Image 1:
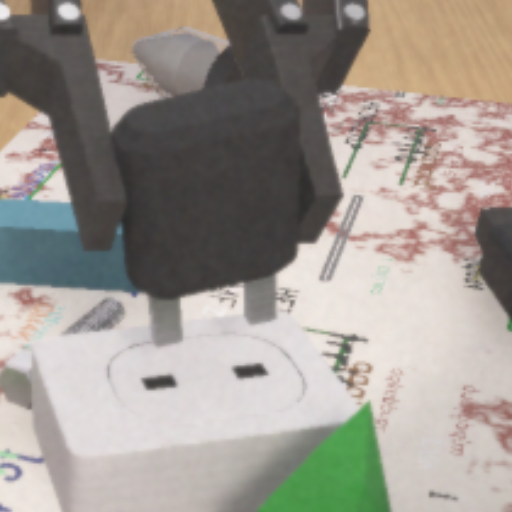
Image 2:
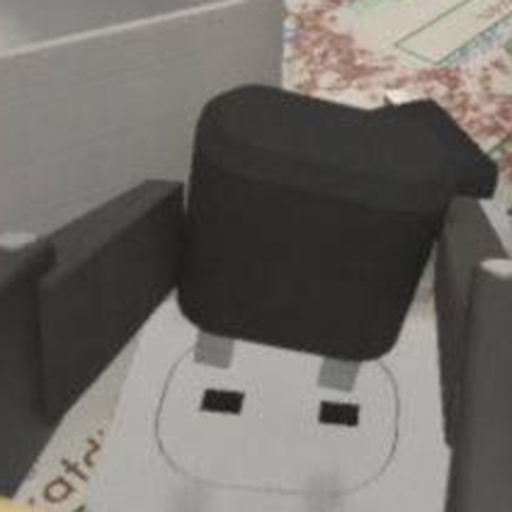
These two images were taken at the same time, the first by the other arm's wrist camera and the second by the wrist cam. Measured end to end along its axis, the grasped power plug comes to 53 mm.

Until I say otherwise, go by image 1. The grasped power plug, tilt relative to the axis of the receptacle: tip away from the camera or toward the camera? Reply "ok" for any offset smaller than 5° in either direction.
ok
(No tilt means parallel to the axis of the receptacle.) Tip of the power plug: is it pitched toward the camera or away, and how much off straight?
Away, 3°
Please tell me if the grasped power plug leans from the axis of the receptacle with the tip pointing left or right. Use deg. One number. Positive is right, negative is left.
7
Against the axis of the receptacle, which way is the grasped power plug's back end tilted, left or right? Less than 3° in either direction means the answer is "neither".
left
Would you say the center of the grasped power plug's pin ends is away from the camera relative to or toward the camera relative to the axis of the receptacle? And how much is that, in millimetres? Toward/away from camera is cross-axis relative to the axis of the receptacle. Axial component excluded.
away, 1.3 mm
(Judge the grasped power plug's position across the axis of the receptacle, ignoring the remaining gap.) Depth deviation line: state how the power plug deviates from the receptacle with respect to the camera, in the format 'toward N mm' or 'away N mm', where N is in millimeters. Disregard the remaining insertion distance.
away 1.3 mm
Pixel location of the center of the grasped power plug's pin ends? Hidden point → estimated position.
(213, 330)
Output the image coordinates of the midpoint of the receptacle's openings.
(204, 376)
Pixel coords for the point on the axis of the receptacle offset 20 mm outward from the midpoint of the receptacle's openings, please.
(212, 301)
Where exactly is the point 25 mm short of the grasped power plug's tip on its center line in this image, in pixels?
(209, 232)
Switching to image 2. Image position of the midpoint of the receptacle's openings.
(281, 407)
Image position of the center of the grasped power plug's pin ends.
(274, 370)
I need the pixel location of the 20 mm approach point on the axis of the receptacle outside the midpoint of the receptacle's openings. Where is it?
(284, 337)
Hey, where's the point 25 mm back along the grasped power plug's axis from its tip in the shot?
(298, 273)
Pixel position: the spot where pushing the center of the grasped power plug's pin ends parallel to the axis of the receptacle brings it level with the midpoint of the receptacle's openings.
(273, 410)
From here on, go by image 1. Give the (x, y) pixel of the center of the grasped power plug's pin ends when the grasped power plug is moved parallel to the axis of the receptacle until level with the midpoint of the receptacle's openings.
(209, 374)
